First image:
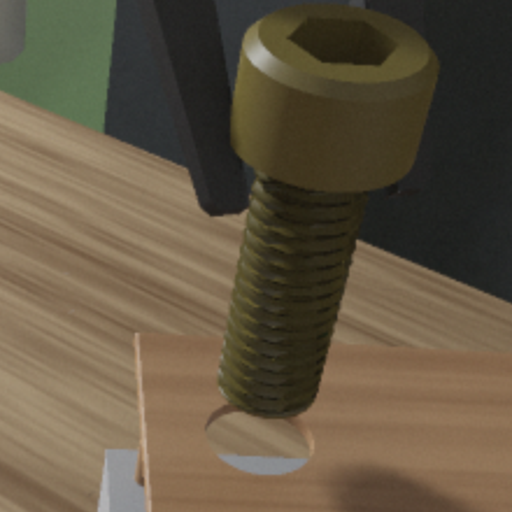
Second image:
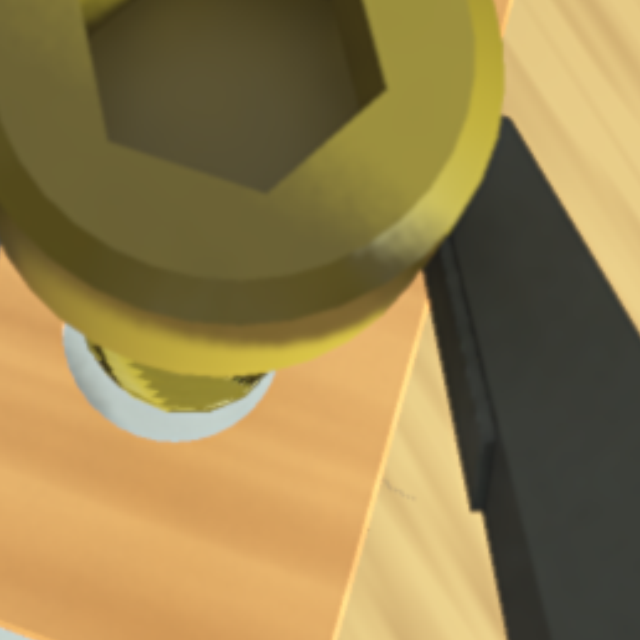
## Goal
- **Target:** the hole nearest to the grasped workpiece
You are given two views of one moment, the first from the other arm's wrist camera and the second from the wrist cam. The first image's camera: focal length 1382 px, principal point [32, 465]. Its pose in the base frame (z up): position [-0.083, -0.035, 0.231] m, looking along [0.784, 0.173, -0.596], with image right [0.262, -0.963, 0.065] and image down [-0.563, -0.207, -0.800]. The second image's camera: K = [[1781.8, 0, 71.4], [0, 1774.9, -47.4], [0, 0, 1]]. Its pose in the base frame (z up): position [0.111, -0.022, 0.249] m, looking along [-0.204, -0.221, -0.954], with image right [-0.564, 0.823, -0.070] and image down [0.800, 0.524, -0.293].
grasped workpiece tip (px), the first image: [266, 388]
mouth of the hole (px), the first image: [259, 436]
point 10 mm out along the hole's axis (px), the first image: [271, 389]
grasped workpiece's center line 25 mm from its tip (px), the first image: [296, 253]
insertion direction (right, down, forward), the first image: [-0.06, 0.71, 0.70]
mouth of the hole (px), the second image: [172, 329]
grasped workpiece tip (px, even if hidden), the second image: [184, 306]
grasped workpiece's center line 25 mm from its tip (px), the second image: [199, 221]
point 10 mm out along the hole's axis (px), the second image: [175, 300]
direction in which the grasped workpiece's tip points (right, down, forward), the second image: [0.02, 0.39, 0.92]
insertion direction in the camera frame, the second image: [0.03, 0.41, 0.91]
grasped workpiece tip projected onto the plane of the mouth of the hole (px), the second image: [180, 335]
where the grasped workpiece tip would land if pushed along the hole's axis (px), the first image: [254, 435]
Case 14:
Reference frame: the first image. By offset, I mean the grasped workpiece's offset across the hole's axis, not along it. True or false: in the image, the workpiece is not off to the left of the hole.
False
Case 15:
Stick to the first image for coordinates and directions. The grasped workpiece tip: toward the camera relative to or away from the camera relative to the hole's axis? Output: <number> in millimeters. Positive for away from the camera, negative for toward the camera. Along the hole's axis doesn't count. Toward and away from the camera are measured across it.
0.0
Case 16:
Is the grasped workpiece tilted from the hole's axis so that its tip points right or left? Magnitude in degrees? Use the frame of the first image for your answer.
0.9 degrees right
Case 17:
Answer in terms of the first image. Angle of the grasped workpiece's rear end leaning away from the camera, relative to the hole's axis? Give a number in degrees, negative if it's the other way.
0.9
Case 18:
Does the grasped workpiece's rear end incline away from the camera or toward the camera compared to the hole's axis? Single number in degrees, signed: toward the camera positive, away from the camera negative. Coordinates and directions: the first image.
-0.9
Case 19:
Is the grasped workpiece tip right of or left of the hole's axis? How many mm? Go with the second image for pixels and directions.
0.6 mm right
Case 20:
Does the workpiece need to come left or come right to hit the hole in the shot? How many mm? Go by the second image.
Left, 0.6 mm
